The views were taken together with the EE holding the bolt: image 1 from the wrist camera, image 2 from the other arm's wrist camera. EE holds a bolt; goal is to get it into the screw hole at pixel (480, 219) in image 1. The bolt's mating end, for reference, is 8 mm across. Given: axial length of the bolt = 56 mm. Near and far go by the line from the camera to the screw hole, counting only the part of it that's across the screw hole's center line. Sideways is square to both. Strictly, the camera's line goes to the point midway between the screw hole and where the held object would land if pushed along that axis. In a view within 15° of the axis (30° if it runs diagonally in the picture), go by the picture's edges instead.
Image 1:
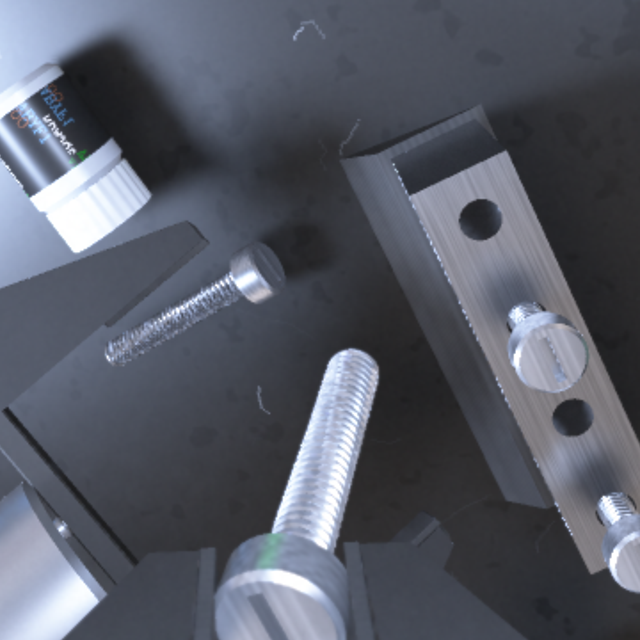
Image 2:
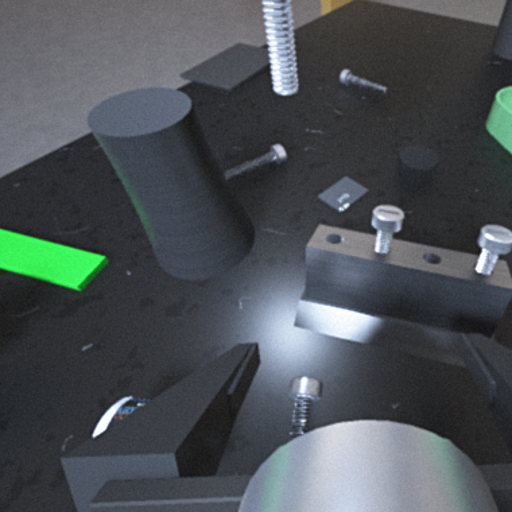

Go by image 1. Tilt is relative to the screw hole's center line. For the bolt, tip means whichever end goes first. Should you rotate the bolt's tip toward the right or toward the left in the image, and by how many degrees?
Toward the left, 15°

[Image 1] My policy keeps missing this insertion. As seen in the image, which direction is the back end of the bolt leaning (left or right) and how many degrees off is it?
Left, 15 degrees

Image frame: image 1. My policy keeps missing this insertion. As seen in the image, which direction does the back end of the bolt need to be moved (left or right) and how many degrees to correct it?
Right, 15 degrees

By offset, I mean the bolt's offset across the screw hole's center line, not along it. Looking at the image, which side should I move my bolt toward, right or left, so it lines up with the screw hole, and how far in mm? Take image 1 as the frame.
Right, 32 mm

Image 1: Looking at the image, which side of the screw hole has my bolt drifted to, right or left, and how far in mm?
Left, 32 mm

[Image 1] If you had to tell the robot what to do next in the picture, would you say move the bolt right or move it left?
I'd say move it right.
